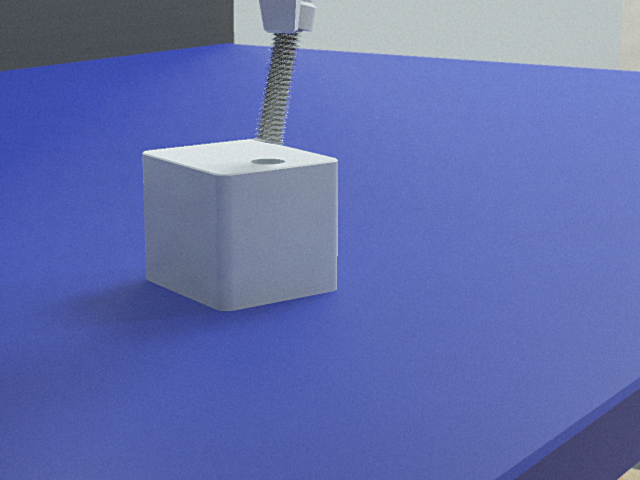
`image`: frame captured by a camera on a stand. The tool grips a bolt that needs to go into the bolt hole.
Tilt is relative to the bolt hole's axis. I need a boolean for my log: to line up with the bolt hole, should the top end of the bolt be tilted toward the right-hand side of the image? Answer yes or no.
no
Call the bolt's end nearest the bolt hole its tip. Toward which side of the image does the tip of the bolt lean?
Left
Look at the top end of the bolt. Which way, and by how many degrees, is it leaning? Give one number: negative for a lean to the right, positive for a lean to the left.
-10°
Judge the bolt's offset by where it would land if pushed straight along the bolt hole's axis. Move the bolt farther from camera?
Yes
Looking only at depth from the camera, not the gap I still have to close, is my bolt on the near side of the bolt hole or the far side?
It's on the near side.
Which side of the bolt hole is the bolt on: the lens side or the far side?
the lens side
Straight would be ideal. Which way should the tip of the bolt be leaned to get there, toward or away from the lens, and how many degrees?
Away from the lens, 7°
